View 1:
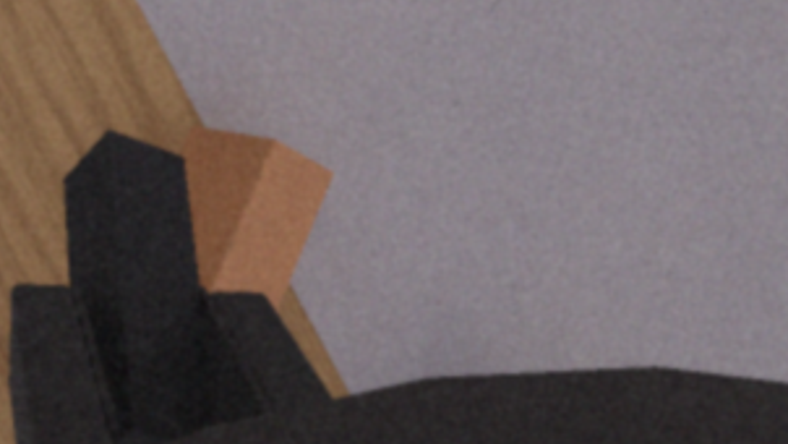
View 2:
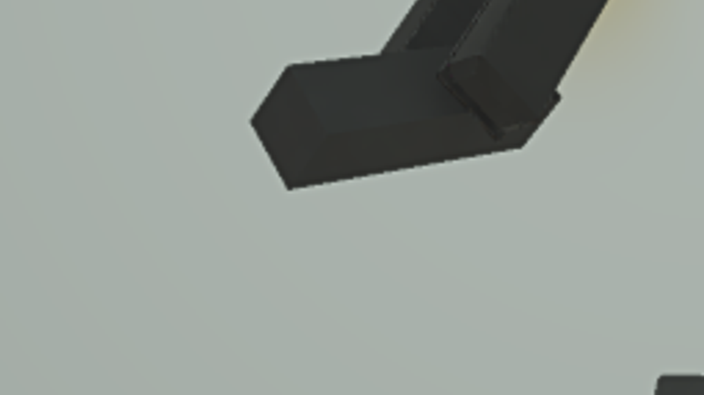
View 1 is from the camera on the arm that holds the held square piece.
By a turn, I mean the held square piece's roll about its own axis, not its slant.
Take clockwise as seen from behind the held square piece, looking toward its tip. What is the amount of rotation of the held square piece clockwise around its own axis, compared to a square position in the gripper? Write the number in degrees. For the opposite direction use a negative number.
27

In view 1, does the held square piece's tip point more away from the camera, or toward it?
away

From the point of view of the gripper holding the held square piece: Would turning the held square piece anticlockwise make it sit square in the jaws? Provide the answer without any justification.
yes

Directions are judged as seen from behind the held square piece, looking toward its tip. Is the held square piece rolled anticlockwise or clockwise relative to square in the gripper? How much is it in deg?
27° clockwise

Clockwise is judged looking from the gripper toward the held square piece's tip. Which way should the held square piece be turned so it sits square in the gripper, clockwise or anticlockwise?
anticlockwise
